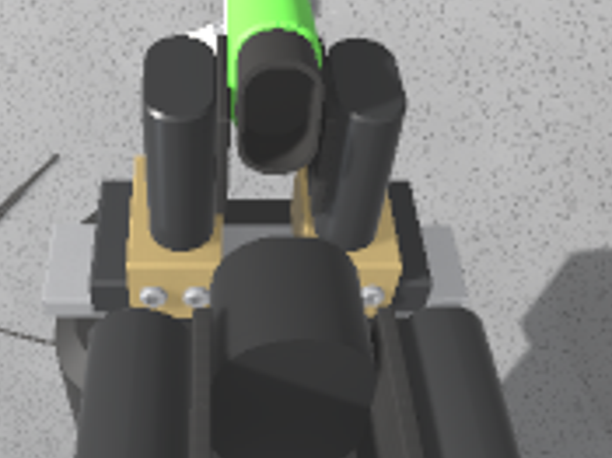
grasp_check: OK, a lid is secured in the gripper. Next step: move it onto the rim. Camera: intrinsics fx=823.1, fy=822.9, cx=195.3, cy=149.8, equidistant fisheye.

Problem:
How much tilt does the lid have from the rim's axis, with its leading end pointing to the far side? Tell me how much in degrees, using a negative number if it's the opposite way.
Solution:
0.1
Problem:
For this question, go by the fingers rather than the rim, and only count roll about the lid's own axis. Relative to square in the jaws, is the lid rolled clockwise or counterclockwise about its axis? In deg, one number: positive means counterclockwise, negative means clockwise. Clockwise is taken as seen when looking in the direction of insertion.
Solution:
0.0
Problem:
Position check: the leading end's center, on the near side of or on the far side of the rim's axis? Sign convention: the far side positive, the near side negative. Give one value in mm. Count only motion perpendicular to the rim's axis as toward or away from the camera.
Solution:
8
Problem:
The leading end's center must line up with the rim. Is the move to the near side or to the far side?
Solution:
near side
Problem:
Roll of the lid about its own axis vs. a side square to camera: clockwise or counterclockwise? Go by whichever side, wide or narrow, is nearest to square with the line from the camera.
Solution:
clockwise
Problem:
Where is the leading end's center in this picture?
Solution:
(281, 310)
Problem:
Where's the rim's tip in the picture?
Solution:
(279, 120)
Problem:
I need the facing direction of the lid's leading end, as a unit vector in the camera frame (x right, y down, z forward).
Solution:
[0.01, -0.60, 0.80]
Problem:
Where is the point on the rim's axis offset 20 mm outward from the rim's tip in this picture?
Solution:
(290, 208)
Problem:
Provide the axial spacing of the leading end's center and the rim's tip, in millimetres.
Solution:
30 mm
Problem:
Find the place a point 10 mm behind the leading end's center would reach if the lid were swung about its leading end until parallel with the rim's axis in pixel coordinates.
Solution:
(287, 372)
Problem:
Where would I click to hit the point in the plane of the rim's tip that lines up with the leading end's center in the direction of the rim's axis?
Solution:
(268, 166)
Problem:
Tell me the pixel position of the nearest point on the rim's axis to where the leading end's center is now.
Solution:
(296, 261)
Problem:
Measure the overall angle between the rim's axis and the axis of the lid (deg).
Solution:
0.1 degrees
